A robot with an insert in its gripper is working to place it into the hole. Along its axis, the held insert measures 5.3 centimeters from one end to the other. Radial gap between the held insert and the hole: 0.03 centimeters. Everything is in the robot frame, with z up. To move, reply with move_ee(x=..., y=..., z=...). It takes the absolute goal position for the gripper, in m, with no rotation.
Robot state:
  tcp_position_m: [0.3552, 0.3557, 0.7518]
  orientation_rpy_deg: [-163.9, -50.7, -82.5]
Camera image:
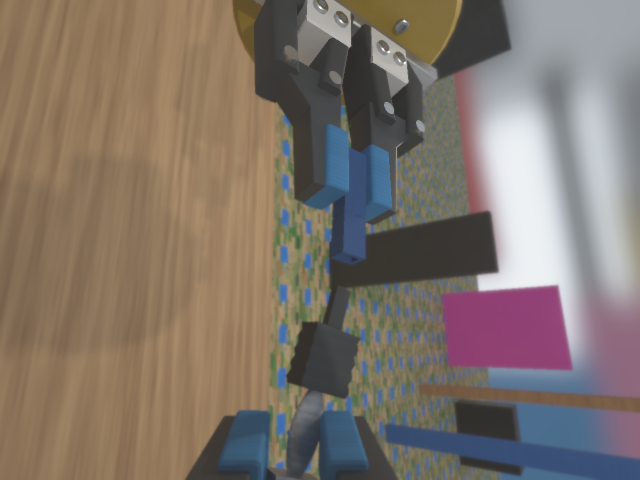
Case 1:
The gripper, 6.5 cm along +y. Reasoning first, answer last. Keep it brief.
Now at [0.3552, 0.3557, 0.7518]
Move by [0.0000, 0.0650, 0.0000]
x: 0.3552 + 0.0000 = 0.3552
y: 0.3557 + 0.0650 = 0.4207
z: 0.7518 + 0.0000 = 0.7518
So: move_ee(x=0.3552, y=0.4207, z=0.7518)
